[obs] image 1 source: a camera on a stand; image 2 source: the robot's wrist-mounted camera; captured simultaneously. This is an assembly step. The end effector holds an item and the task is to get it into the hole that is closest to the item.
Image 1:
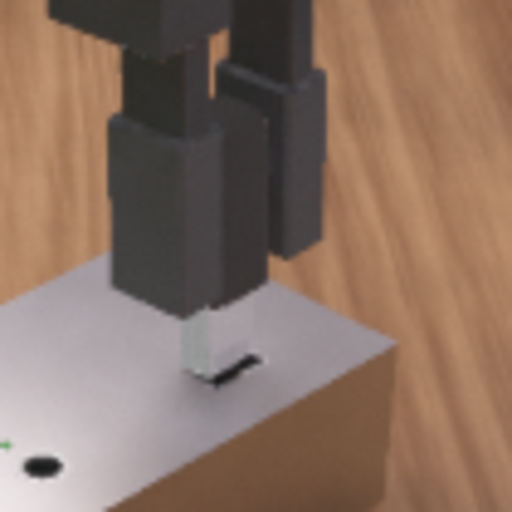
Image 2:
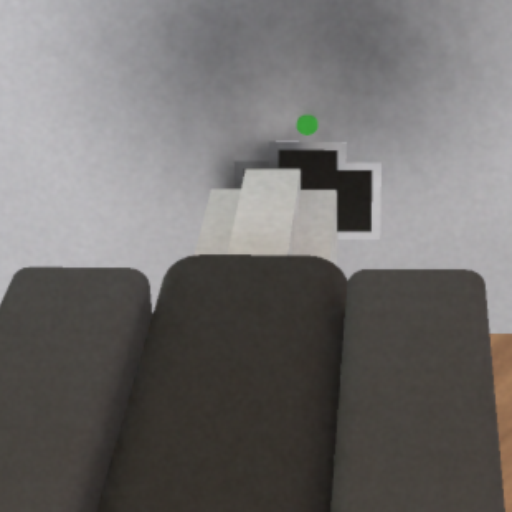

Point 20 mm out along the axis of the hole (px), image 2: (295, 342)
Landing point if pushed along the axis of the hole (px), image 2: (277, 202)
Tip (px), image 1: (216, 359)
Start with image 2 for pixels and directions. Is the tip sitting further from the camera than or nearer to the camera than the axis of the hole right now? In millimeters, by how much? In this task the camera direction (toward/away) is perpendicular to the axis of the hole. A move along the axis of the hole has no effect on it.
Further, 1 mm
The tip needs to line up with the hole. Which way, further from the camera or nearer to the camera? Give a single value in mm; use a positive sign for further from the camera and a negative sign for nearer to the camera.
-1
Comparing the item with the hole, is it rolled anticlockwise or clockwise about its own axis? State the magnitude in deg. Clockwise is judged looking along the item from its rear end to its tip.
Anticlockwise, 1°
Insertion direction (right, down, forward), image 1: [0.02, 0.83, 0.55]
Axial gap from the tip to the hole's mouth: 3 mm
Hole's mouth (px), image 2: (308, 200)
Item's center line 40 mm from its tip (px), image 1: (216, 153)
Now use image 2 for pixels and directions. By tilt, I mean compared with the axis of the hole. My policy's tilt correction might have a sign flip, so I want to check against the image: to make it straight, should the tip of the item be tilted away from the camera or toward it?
The tip should be tilted toward the camera.
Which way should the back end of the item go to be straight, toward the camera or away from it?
Away from the camera, by 2°.
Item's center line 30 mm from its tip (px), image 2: (236, 449)
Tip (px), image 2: (275, 218)
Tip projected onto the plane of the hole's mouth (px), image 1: (216, 372)
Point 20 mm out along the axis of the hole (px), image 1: (231, 266)
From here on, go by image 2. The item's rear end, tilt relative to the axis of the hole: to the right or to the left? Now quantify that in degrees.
Left, 1°
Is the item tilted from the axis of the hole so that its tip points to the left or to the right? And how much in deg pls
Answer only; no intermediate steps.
Right, 1°
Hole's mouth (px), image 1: (226, 365)
